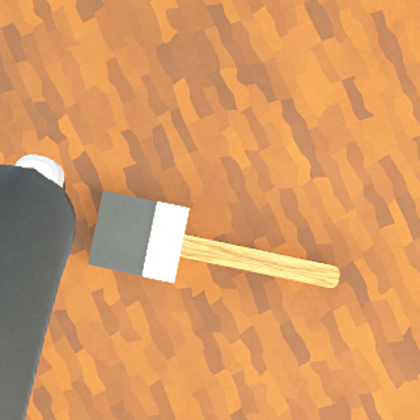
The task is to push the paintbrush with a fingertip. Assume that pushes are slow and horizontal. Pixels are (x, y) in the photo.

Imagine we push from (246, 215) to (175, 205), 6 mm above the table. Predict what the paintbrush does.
It slides, and turns counterclockwise by about 10° (seen from above).
